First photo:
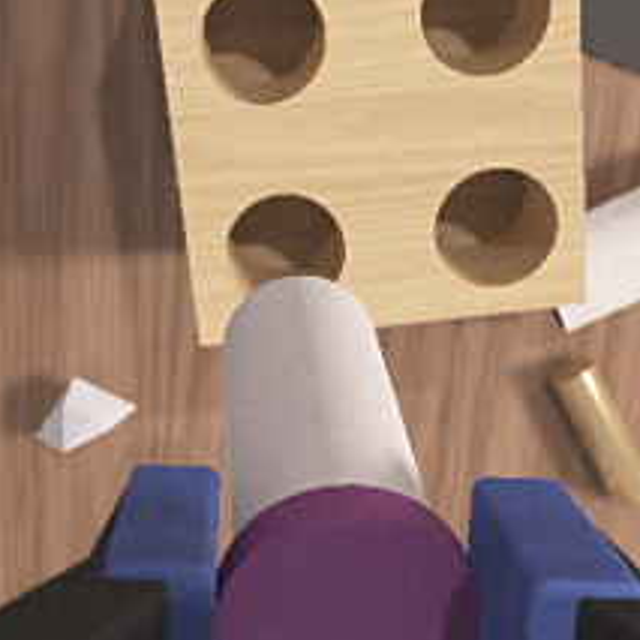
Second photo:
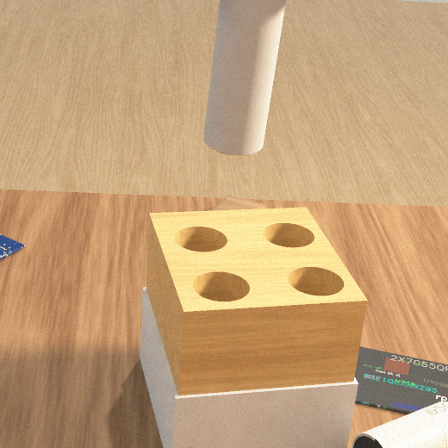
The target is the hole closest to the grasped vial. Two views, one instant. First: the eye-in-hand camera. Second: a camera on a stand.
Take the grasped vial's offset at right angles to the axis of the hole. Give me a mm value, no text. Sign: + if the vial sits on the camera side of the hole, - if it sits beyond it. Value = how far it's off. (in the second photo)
-2
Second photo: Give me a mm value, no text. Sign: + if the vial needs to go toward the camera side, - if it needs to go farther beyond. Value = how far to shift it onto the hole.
2
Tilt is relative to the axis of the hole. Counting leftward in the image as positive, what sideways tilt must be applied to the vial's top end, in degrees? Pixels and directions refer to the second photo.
3°
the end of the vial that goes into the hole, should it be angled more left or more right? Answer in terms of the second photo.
right
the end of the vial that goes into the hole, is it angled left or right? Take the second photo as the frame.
left
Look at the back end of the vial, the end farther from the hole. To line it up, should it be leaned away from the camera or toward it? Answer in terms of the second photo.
Away
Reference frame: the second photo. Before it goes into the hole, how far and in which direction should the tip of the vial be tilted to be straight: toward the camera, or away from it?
5° toward the camera
